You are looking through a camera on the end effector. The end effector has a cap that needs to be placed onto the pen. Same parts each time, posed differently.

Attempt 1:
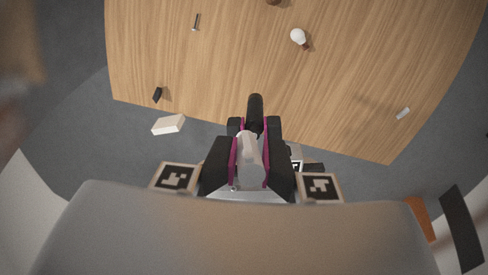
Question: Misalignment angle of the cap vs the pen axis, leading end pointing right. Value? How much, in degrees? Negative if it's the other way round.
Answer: -6.8
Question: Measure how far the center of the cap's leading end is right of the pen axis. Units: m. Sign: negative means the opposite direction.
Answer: -0.005
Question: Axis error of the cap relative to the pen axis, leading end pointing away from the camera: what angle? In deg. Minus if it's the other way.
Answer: 11.1

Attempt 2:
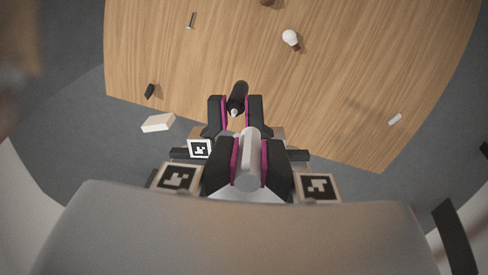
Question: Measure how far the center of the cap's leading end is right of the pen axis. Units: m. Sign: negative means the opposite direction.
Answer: 0.012
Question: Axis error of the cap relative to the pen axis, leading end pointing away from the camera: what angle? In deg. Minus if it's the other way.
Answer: -3.8

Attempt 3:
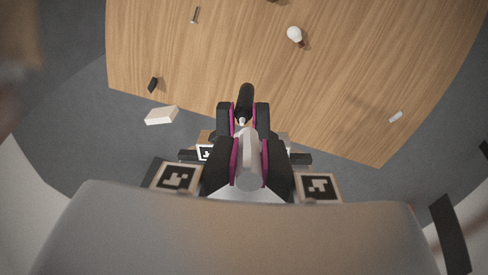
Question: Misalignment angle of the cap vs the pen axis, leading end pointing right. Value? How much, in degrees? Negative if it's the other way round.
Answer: -3.2
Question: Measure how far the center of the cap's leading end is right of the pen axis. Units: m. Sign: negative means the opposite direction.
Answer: 0.005
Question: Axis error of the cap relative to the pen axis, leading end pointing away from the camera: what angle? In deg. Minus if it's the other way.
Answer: 2.1
